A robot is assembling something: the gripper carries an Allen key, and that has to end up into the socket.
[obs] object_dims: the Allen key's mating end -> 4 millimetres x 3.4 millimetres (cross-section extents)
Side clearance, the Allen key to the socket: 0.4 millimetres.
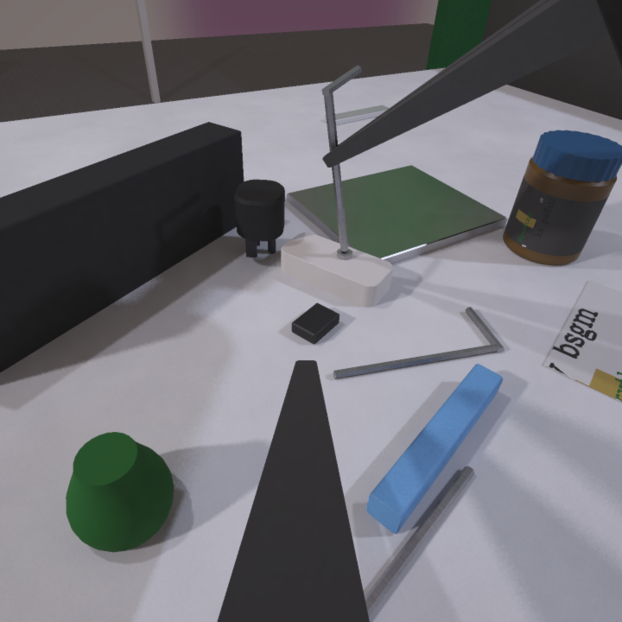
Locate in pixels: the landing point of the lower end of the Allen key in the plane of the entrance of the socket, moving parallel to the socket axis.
(344, 252)
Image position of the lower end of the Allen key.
(344, 249)
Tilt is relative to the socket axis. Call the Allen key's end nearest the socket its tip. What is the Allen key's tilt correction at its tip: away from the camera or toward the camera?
The tip needs 3° toward the camera.
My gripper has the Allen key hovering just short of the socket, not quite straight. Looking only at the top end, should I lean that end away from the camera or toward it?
Away from the camera.
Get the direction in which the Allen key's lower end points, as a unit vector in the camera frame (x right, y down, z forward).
[0.13, 0.75, 0.65]
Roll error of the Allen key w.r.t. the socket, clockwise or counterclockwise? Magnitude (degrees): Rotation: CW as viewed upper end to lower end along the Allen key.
Unclear from this view: somewhere between 31 deg clockwise and 27 deg counterclockwise. I'd look again from closer, or from another side.
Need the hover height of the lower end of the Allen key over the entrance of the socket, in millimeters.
1.7 mm
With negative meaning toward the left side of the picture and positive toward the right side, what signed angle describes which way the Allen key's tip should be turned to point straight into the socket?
-10°
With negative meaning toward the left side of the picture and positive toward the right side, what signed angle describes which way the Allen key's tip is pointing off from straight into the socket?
+10°
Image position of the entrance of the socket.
(344, 251)
